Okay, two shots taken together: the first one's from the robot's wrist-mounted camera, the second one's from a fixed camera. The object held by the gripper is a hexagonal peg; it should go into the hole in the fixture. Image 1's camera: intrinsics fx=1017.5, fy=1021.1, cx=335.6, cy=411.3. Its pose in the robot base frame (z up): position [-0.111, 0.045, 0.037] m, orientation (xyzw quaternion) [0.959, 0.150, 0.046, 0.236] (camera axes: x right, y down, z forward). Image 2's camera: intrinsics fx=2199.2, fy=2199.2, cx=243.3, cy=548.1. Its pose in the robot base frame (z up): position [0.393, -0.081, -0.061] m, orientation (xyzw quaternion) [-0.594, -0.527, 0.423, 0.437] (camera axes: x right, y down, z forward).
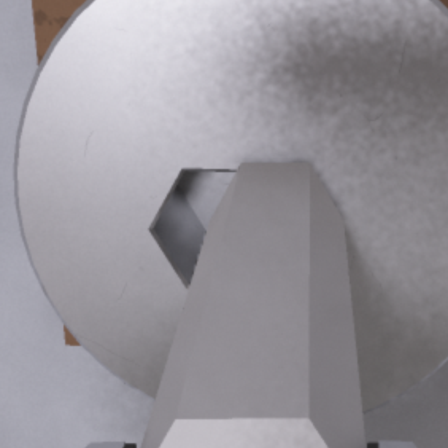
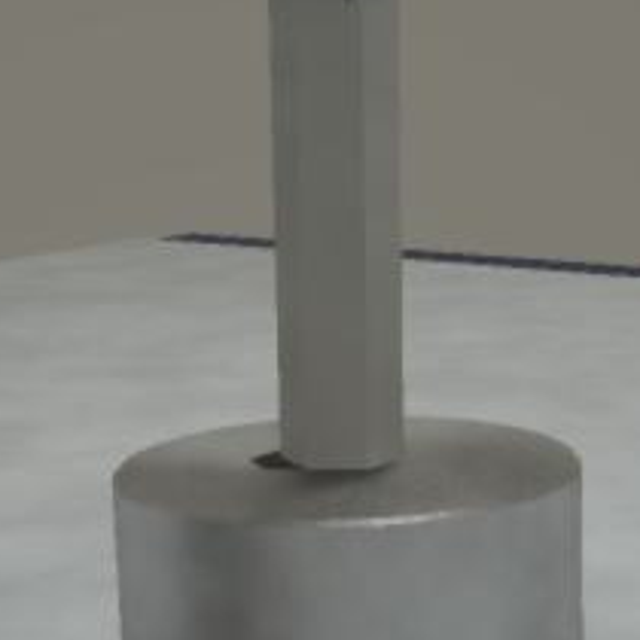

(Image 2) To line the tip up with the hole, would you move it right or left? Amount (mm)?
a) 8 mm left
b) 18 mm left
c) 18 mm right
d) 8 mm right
a
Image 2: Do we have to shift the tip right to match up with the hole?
no
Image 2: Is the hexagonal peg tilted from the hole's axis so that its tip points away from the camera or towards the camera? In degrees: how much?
0 deg
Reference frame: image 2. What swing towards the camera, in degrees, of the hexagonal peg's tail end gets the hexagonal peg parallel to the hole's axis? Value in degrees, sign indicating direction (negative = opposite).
0
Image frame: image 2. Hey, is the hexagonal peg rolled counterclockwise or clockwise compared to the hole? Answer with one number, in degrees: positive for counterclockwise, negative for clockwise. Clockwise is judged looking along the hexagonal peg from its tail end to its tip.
2
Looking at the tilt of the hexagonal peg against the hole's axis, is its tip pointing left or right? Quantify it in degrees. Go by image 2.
1 deg left
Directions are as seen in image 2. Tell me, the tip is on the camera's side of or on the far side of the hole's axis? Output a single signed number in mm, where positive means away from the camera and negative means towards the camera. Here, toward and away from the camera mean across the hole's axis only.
-10
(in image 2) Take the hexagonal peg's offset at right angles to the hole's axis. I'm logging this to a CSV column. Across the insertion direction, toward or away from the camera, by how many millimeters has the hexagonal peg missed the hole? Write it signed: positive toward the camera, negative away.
10
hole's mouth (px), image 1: (220, 231)
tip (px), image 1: (276, 220)
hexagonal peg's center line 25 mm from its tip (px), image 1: (272, 258)
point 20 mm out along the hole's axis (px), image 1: (211, 262)
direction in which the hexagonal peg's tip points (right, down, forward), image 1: [-0.02, -0.46, 0.89]
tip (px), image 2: (341, 456)
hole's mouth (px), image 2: (308, 456)
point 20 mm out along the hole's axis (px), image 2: (305, 372)
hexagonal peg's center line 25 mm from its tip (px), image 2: (339, 349)
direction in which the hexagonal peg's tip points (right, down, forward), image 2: [0.03, 0.96, 0.26]
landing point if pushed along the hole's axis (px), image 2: (342, 464)
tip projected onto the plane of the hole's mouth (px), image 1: (277, 218)
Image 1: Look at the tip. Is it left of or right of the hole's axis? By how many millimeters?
11 mm right
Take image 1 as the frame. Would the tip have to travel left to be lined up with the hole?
yes
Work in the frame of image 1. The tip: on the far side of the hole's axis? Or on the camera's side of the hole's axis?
camera's side
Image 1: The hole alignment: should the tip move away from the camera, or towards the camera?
away
